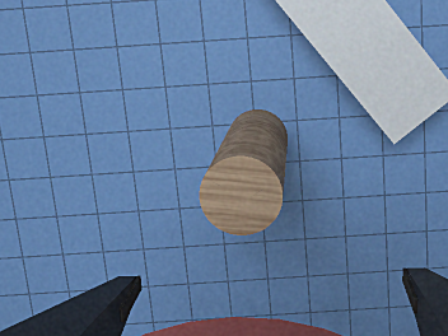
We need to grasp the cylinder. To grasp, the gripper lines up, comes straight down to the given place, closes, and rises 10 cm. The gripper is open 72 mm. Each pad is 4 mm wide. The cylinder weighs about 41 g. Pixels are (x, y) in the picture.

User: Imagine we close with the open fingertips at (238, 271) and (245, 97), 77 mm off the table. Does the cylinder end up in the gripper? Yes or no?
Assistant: Yes
